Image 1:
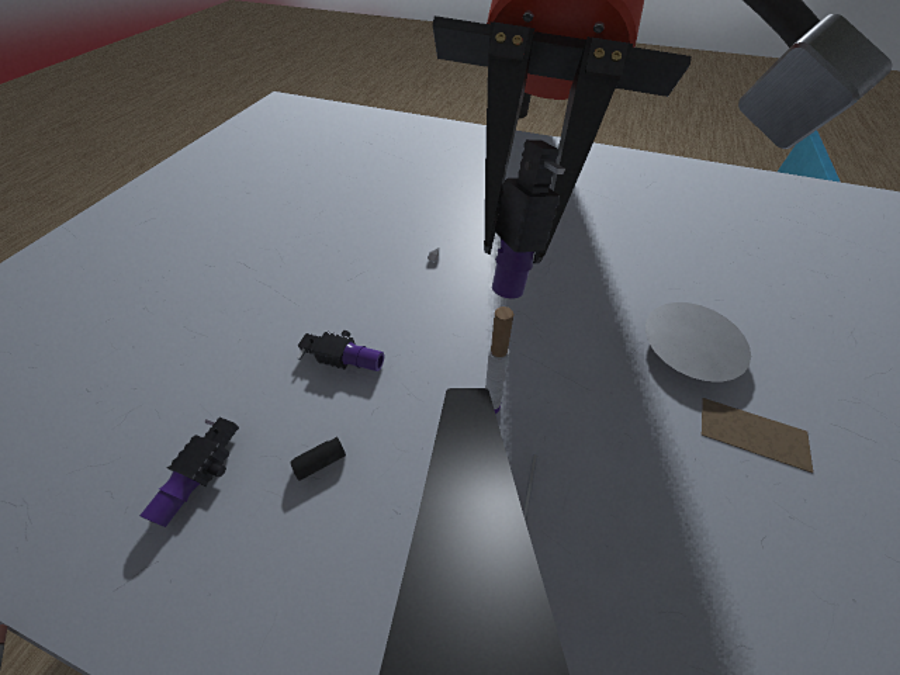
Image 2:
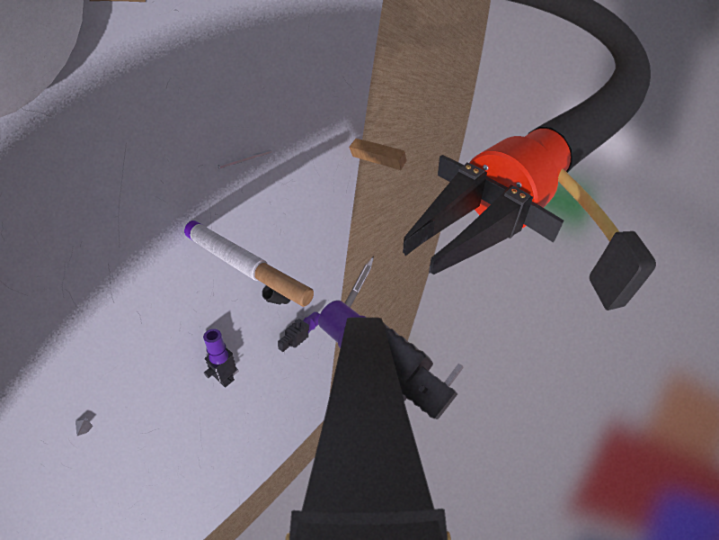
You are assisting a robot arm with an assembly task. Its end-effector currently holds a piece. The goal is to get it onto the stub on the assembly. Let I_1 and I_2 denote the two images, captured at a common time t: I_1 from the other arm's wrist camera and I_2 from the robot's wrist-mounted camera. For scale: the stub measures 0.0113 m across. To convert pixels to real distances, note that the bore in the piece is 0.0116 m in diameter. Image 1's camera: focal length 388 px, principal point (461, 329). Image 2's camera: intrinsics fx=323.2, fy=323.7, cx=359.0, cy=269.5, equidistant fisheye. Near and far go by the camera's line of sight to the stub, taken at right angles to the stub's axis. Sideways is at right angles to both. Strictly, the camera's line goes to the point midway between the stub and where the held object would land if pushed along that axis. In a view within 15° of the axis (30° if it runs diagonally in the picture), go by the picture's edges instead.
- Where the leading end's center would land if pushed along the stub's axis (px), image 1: (504, 310)
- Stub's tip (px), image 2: (308, 298)
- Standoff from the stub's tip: 17.3 mm
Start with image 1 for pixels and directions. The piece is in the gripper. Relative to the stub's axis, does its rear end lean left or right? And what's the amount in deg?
Right, 5°
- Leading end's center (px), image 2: (331, 314)
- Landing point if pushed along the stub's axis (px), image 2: (305, 300)
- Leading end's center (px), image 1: (507, 289)
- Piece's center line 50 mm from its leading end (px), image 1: (528, 200)
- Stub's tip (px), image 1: (504, 313)
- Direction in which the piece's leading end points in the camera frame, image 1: [-0.13, 0.77, 0.62]
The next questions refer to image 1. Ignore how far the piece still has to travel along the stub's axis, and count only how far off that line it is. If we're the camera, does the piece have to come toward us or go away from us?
toward us
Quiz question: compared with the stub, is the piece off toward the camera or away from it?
Away from it
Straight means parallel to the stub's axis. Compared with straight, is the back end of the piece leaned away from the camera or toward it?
Away from the camera
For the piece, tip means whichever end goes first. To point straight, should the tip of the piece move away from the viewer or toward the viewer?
away
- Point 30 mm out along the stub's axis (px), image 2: (353, 323)
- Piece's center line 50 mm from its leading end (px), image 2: (403, 373)
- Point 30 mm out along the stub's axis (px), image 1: (509, 275)
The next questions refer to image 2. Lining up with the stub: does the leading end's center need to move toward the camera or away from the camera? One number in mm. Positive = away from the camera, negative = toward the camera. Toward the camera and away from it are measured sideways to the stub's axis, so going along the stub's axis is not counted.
1.2
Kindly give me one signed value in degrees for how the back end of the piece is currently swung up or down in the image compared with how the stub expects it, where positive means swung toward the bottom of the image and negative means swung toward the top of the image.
+9°
